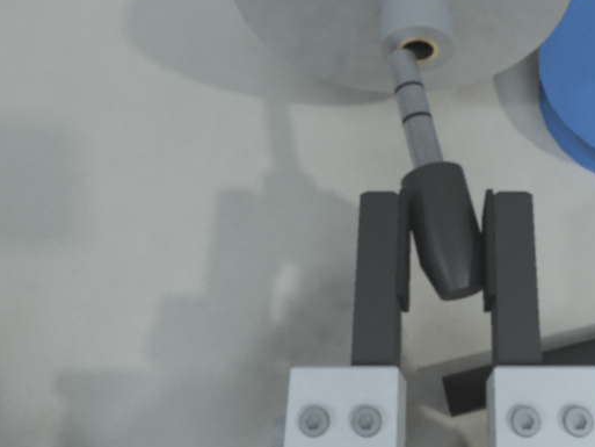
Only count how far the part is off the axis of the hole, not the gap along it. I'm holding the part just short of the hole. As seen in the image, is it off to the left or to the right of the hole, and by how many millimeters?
To the left, 4 mm
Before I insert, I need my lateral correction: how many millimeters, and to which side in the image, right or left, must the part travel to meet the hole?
4 mm, right
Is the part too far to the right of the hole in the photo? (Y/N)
N
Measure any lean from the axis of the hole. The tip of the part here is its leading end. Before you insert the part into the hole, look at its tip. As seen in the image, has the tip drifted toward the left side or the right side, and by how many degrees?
The left side, 11 degrees
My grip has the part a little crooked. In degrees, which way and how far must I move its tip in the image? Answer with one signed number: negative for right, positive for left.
-11°
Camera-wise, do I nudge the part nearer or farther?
nearer
